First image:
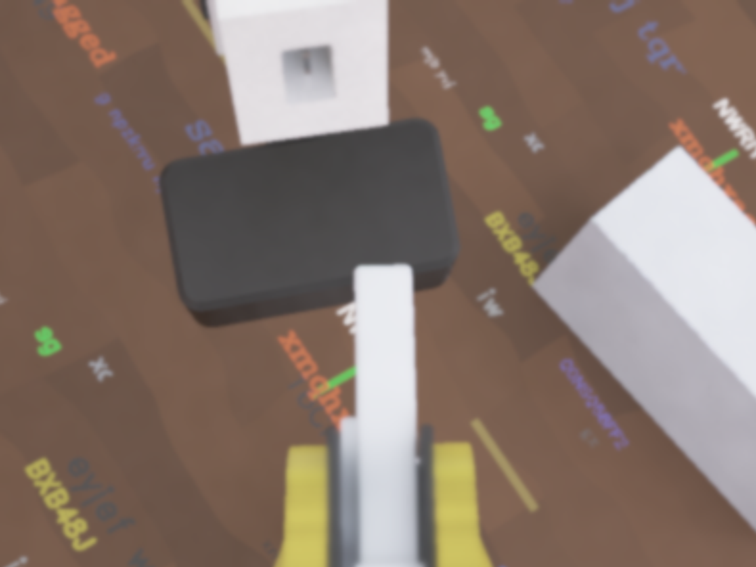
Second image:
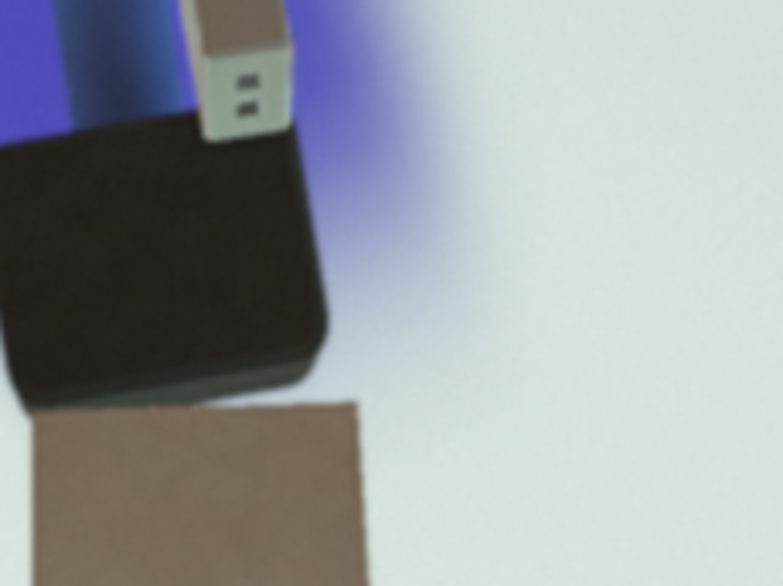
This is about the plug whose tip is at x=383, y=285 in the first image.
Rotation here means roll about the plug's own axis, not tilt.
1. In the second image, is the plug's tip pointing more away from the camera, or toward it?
toward
